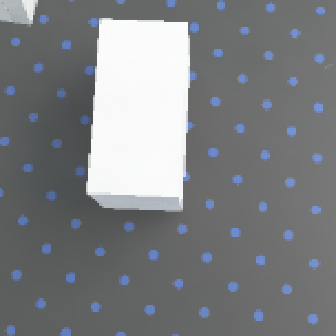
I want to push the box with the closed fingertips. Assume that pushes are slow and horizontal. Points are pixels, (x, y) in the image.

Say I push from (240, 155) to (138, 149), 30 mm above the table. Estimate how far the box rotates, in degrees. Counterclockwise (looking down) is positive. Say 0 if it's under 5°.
-31
